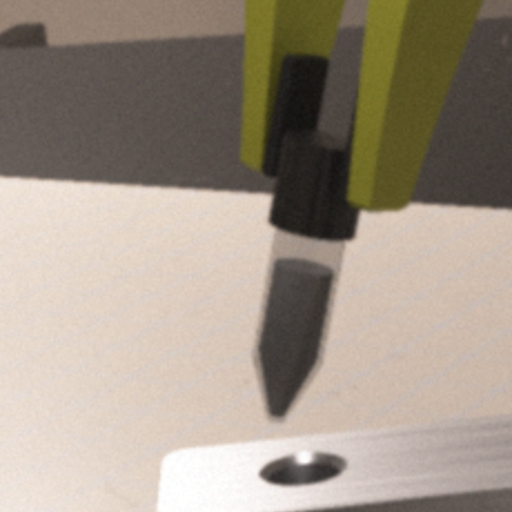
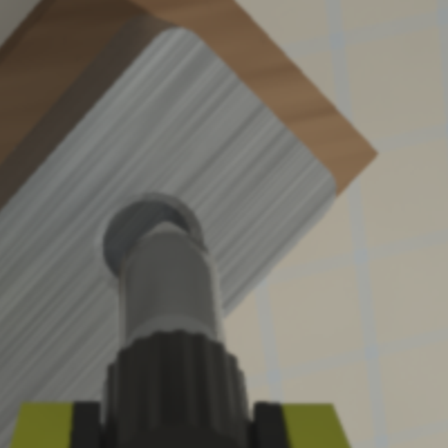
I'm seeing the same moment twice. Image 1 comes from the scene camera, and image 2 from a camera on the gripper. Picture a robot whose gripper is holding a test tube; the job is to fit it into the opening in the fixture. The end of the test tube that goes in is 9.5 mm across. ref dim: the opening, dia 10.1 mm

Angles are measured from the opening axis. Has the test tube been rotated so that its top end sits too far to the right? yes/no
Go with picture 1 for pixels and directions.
yes
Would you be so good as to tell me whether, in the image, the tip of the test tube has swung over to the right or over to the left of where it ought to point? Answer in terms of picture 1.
It has swung 17° over to the left.
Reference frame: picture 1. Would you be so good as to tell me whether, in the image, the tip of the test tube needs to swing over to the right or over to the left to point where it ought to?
It needs to swing 17° over to the right.
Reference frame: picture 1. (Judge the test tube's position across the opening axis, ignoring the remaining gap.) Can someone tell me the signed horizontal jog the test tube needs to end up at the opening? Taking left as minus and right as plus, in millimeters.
+3 mm
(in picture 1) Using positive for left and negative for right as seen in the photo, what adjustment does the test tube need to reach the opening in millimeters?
-3 mm
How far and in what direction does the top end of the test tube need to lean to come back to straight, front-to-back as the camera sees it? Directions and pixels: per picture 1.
3° toward the camera
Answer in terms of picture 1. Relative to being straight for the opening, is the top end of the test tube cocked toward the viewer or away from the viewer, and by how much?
Away from the viewer, 3°
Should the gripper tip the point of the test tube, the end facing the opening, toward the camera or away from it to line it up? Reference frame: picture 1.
Away from it
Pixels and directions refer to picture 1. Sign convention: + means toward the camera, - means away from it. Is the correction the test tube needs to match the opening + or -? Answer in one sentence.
The correction is -.
